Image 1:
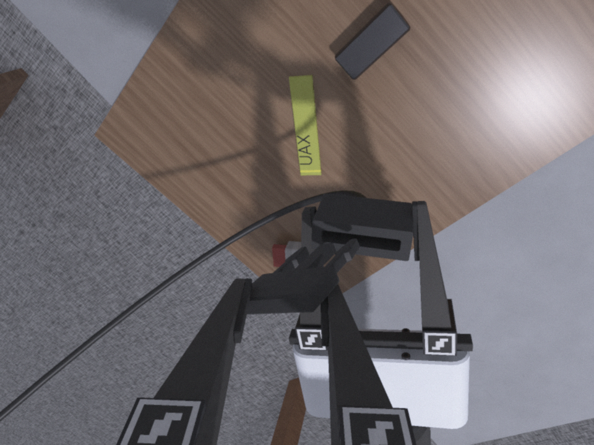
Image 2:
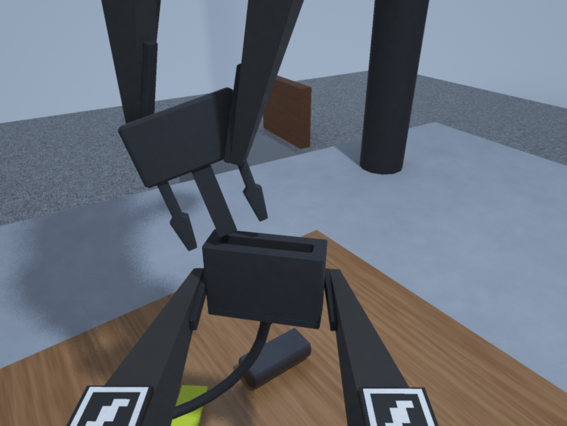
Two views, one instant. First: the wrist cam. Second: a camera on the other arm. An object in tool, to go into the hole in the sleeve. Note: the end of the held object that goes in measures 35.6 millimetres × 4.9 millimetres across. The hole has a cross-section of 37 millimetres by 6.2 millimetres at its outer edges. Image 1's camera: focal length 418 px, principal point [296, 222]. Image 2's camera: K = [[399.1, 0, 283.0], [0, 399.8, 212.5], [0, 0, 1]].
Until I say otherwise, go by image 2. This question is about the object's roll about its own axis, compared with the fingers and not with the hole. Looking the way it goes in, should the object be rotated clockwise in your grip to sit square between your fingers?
Yes

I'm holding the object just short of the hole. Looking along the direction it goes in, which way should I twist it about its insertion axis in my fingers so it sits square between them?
Clockwise

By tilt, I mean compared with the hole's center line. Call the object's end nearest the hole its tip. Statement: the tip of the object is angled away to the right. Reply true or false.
true

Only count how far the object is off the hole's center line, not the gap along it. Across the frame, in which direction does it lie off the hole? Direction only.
left

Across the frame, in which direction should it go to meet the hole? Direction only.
right

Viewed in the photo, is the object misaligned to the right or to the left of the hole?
Left

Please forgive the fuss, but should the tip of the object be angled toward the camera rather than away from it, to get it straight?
No

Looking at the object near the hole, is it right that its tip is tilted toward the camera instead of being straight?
Yes

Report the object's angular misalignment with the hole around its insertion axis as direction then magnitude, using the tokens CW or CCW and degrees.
CCW 27
